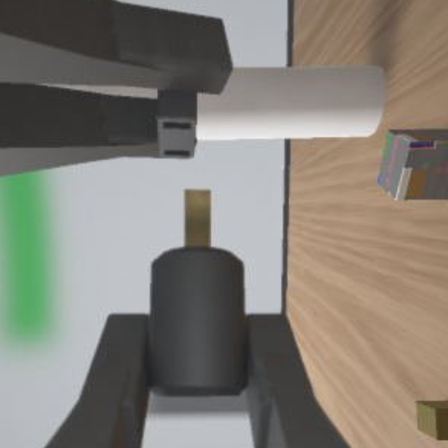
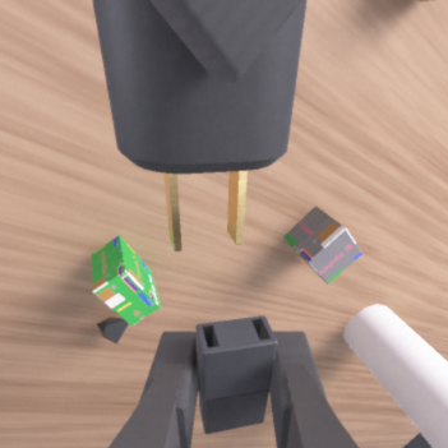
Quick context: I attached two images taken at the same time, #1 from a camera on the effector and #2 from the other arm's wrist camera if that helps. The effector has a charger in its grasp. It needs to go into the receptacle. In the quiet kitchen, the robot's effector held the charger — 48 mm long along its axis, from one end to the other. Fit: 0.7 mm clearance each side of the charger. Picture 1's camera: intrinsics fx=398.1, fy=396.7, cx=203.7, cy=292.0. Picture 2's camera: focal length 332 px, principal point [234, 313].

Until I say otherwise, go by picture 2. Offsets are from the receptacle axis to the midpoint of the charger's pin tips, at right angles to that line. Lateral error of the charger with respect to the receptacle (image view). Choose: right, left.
Left

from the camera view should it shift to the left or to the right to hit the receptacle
to the right

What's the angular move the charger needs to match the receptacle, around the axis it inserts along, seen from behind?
3.4 degrees clockwise

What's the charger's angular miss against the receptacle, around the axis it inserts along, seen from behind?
3.4 degrees counterclockwise

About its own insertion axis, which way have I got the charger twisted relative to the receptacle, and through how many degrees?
Counterclockwise, through 3.4 degrees.

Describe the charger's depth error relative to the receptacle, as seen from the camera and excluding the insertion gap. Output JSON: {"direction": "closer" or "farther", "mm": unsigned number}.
{"direction": "farther", "mm": 3.9}

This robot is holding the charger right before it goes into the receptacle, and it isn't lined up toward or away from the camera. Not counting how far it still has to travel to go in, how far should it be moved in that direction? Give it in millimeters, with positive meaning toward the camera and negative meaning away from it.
+3.9 mm
